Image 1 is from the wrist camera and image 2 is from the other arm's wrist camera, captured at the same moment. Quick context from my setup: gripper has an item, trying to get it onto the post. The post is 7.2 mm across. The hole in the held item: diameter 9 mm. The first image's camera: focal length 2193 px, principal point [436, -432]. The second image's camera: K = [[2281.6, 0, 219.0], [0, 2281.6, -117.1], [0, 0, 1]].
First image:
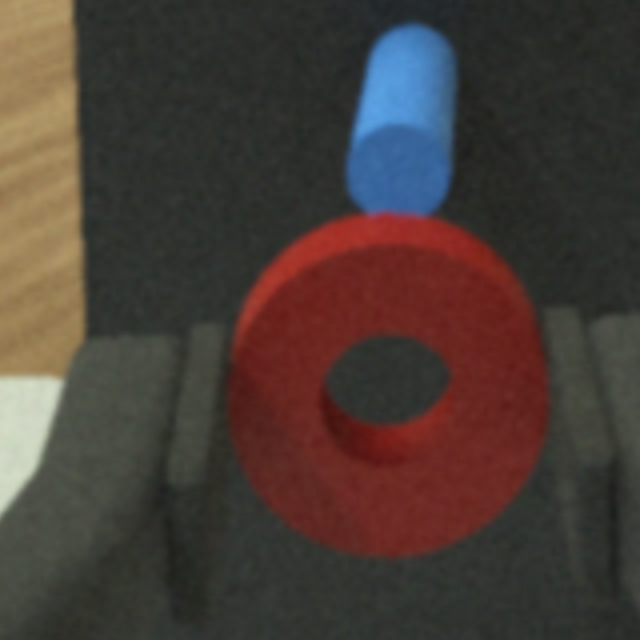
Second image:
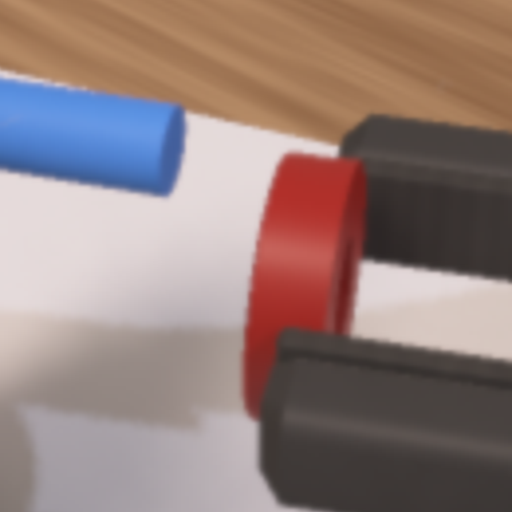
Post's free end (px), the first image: [398, 173]
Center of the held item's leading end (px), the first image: [387, 362]
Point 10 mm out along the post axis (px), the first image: [391, 221]
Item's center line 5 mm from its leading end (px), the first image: [388, 394]
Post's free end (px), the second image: [172, 151]
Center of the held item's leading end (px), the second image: [268, 284]
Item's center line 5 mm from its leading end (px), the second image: [332, 293]
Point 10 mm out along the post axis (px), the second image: [298, 171]
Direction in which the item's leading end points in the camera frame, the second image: [-0.98, -0.11, 0.18]
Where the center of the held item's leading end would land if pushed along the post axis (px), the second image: [171, 267]
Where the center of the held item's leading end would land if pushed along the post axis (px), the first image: [393, 317]
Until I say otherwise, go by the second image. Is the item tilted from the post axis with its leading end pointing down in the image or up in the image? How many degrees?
Down, 1 deg
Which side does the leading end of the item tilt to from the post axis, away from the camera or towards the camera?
Towards
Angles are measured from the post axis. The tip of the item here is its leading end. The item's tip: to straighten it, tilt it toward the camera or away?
Away, by 4°.
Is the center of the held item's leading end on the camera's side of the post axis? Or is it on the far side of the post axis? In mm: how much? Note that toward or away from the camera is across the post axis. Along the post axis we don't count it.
Far side, 5.6 mm
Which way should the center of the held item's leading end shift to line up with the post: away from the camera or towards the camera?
Towards
